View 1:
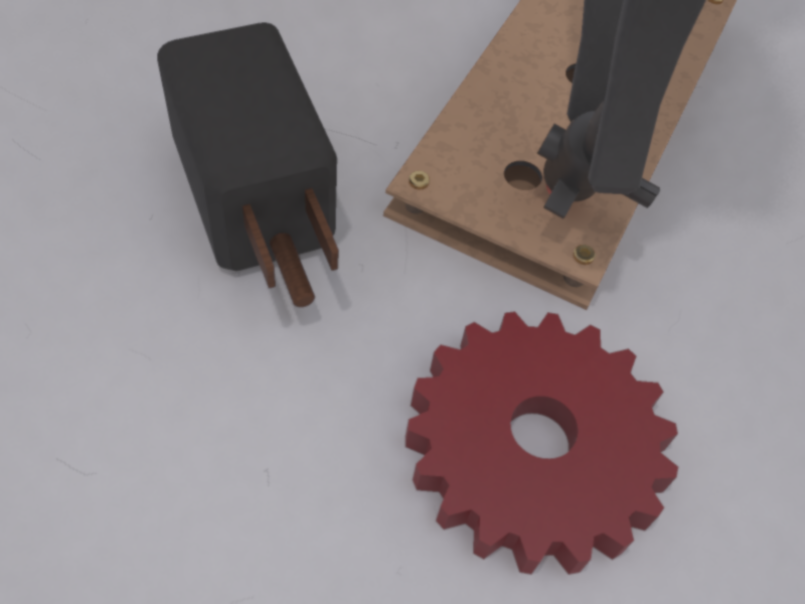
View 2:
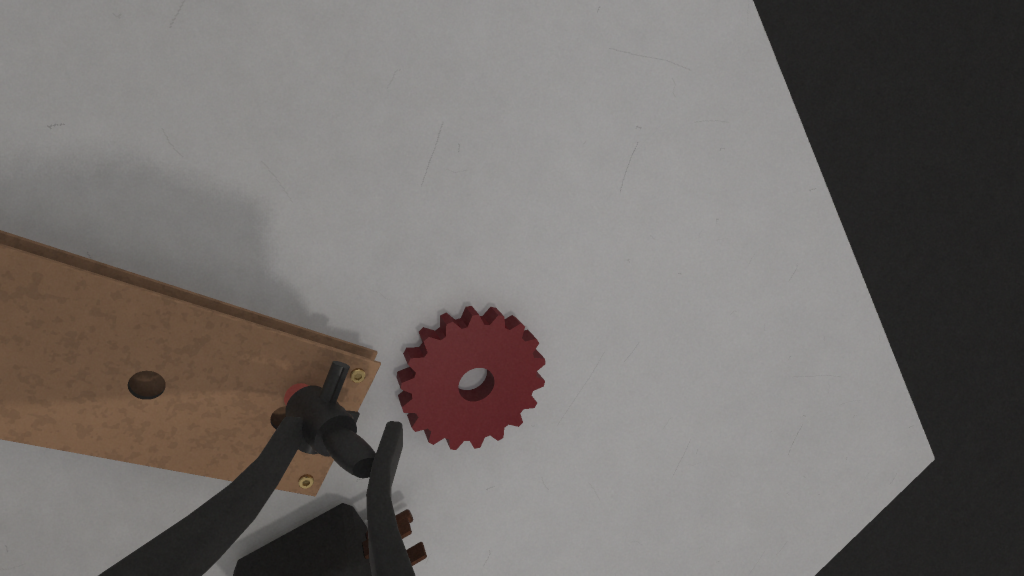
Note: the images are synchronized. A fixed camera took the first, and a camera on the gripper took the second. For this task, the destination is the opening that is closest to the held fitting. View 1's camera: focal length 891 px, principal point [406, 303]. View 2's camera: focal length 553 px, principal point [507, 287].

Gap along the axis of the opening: 1.4 mm
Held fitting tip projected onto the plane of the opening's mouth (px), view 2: [296, 392]
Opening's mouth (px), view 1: [523, 175]
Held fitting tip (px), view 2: [296, 394]
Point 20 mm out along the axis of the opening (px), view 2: [285, 458]
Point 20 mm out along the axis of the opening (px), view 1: [541, 111]
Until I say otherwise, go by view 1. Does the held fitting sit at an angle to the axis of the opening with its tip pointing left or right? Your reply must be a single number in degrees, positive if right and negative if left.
-7
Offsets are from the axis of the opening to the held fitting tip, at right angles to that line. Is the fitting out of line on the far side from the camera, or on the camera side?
On the camera side, 1.0 mm.
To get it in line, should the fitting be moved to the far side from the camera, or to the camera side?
To the far side from the camera, 1.0 mm.
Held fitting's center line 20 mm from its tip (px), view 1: [588, 152]
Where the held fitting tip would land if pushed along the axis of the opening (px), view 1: [561, 190]
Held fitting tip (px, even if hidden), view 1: [562, 186]
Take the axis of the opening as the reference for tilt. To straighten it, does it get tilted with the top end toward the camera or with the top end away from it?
Top away
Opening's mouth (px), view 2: [286, 418]
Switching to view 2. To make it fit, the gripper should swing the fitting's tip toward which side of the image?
Right
